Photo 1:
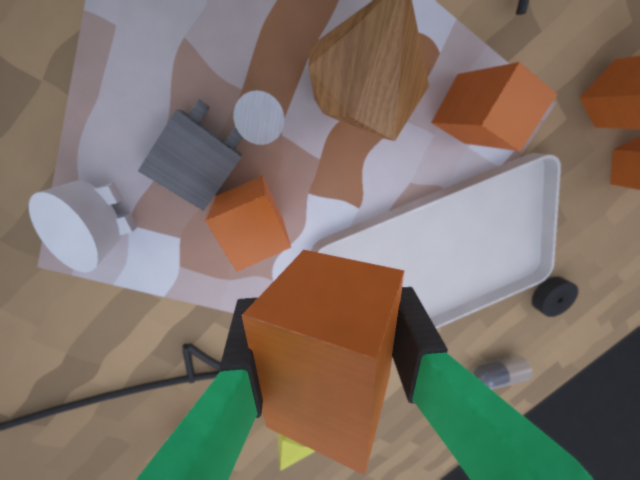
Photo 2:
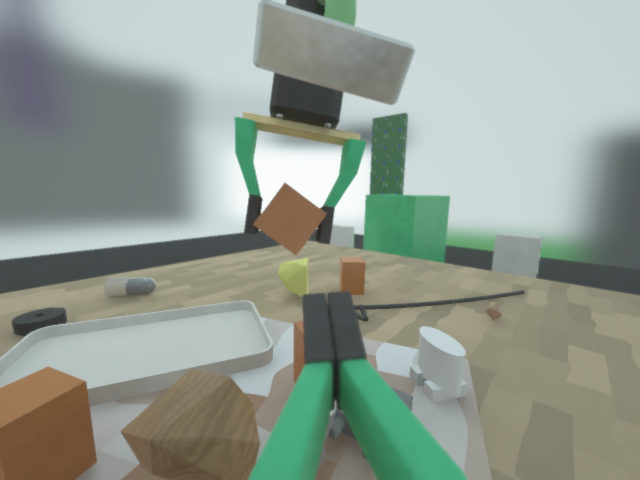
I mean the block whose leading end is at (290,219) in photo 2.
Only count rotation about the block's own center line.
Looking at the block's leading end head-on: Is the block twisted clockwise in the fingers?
Yes

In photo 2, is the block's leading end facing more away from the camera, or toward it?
Toward

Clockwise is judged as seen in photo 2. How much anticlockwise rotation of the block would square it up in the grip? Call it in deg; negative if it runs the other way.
28

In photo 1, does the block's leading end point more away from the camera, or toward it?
Toward
